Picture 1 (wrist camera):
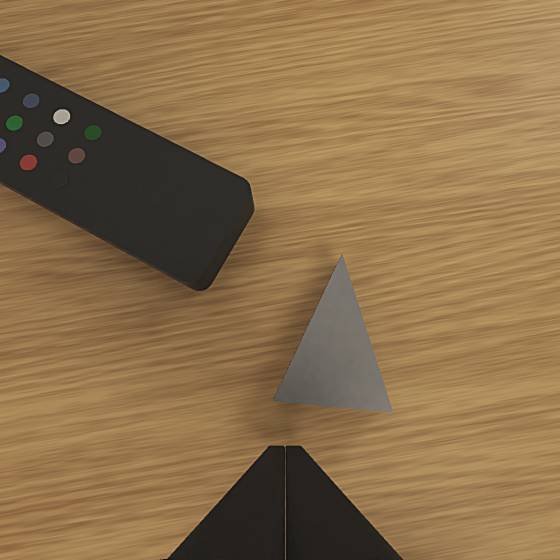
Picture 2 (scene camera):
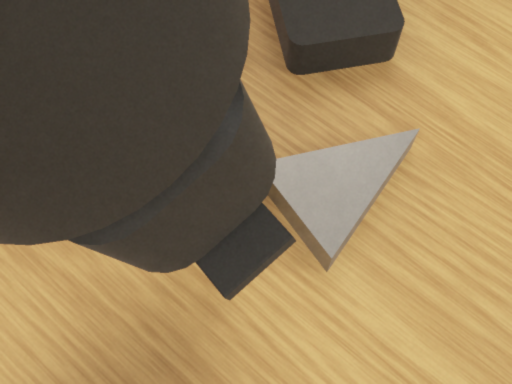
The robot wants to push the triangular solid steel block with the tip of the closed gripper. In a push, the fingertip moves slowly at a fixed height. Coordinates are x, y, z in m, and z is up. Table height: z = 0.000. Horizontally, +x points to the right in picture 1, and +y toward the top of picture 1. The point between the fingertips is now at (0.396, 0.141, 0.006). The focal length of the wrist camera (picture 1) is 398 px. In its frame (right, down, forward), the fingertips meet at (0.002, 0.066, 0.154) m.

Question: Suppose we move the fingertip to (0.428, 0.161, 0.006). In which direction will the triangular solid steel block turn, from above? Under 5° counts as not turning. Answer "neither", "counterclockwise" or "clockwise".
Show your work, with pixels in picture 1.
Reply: The push goes from (285, 449) to (366, 397).
In picture 1, it goes mostly right.
The center of mass is at (333, 353).
The push's line passes below the center of mass.
Pushing right, below the center of mass, turns it counterclockwise.
Answer: counterclockwise
